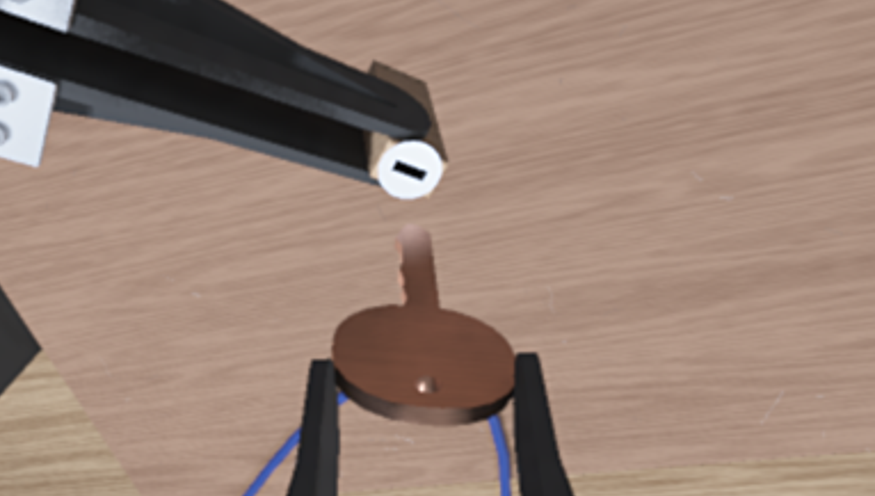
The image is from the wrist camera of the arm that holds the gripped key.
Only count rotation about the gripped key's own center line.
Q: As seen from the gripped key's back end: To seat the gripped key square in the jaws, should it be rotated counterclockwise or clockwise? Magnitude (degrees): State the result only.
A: counterclockwise, 9.2°

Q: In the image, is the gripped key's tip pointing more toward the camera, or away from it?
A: away
